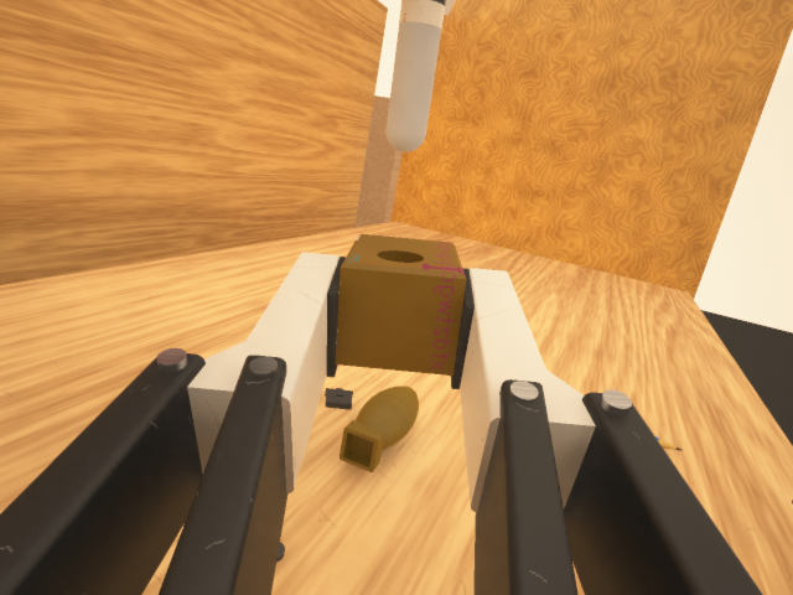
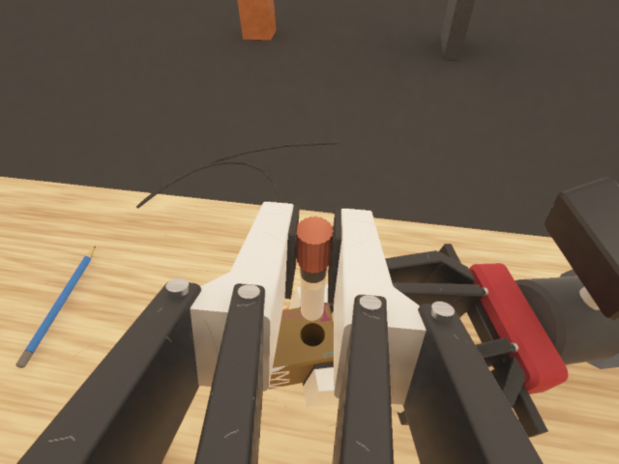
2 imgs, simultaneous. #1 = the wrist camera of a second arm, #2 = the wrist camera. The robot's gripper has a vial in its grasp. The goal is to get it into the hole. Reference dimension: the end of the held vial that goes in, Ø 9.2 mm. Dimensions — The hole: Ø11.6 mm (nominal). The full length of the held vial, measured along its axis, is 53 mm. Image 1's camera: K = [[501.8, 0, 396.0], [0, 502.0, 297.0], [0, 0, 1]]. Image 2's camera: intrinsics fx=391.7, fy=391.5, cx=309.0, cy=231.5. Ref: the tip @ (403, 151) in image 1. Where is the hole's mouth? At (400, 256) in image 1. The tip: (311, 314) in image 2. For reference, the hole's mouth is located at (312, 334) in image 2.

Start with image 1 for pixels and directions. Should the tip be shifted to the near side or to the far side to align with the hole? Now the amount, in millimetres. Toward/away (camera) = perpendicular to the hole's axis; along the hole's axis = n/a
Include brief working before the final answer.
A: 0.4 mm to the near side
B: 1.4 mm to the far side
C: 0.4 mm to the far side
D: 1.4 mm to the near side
Image 1: tip at (403, 151), hole at (400, 256)
Image 2: tip at (311, 314), hole at (312, 334)
Let g be the gap along the axis, d the offset away from image 1's camera, and s the offset to the right in image 1
s ≈ -1.6 mm
In image 1 it looks 24.1 mm out along the axis: 0.97 g + 0.24 d = 24.1
In image 2 it looks -0.9 mm across the axis (right is positive): -0.96 d - 0.29 s = -0.9
Solving: g = 24.5 mm, d = 1.4 mm
Answer: D

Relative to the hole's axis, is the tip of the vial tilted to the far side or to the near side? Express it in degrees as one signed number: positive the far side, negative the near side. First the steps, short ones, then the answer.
Tip at (403, 151)
30 mm back along its center line: (422, 6)
If it were straight, that would be at (416, 5)
The difference has a component of 0.1 px to the far side
At about 1.1 px/mm, that's 0.1 / 1.1 = 0.1 mm
Its back end leans asin(0.1 / 30) = 0° that way
Answer: 0
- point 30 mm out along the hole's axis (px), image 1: (412, 127)
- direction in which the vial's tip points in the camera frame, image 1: [-0.13, 0.94, 0.31]
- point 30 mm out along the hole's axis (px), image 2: (315, 304)
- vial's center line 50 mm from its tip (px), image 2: (314, 236)
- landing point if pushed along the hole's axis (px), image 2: (310, 338)
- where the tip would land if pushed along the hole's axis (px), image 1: (394, 254)
